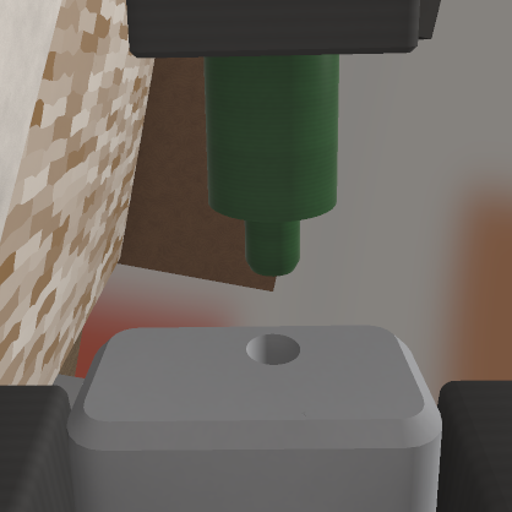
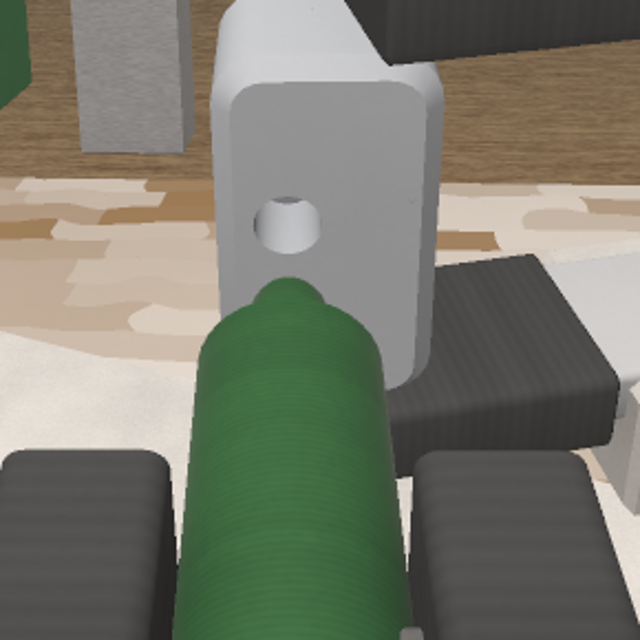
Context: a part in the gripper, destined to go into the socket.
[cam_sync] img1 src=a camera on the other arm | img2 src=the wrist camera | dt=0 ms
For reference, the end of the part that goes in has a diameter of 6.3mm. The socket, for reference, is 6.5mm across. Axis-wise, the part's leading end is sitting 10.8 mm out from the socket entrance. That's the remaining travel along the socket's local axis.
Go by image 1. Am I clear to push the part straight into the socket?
Yes. It's lined up and straight, so slide it straight in.
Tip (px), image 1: (272, 266)
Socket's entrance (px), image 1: (273, 348)
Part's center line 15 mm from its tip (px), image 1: (271, 140)
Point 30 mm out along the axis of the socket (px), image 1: (271, 102)
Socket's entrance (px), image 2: (287, 225)
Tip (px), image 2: (288, 301)
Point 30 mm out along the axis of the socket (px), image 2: (291, 487)
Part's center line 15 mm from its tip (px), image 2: (290, 439)
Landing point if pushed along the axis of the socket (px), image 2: (287, 225)
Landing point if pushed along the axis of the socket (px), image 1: (273, 348)
